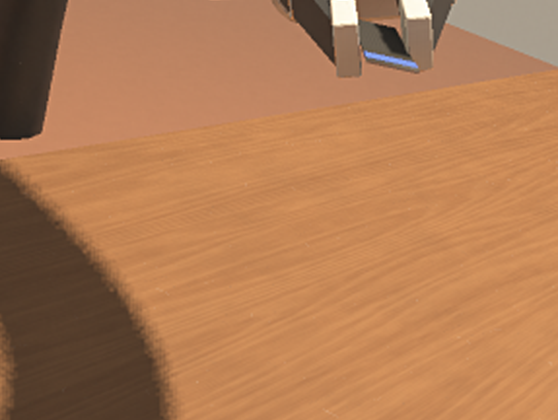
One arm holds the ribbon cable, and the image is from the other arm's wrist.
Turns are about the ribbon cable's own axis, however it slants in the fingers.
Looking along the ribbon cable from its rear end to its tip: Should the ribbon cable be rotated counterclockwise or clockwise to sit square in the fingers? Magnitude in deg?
19° clockwise

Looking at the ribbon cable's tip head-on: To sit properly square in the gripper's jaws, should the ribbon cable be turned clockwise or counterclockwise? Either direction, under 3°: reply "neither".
counterclockwise

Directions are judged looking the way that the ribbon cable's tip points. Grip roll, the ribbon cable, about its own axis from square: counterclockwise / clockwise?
counterclockwise
